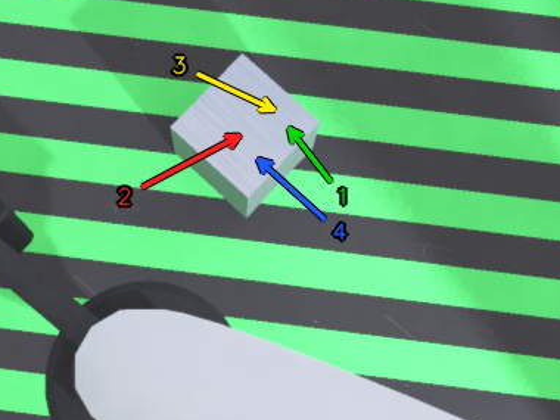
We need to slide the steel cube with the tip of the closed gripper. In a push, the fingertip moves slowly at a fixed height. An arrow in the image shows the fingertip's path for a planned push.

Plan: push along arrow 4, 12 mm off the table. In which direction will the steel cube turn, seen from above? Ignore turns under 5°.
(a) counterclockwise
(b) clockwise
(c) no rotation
c
